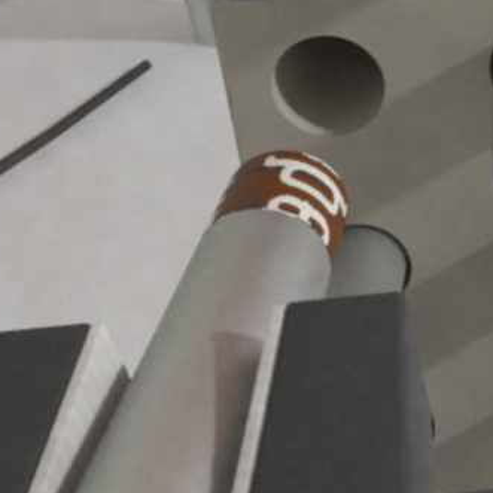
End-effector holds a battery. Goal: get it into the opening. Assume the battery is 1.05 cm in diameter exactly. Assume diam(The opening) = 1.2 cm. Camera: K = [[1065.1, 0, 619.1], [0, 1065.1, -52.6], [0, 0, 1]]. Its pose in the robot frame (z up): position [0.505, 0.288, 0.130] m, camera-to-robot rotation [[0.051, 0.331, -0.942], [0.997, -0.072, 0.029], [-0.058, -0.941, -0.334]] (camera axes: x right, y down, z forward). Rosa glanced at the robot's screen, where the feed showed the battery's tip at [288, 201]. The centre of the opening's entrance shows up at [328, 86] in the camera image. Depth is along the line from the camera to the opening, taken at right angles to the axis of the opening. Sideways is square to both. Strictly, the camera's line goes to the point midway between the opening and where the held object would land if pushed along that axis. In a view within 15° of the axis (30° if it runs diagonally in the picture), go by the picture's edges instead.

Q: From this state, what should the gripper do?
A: It's lined up and straight, so guide it straight in.

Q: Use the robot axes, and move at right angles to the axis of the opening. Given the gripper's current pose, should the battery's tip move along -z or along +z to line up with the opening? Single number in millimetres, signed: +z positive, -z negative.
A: -0.3

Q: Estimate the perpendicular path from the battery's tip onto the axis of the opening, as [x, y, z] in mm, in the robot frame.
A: [0.0, -0.4, -0.3]

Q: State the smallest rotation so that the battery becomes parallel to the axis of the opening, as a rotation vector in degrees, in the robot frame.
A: [0, 0, 0]
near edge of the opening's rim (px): [346, 39]
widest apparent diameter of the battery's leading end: 118 px
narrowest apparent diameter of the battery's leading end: 99 px
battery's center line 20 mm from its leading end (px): [227, 358]
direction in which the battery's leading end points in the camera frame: [-0.08, -0.33, 0.94]

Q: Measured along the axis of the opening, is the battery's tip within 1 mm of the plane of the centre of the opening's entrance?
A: no
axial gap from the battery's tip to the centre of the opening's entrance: 22.7 mm
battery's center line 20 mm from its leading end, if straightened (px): [228, 359]
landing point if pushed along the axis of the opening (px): [332, 84]
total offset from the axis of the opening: 0.5 mm
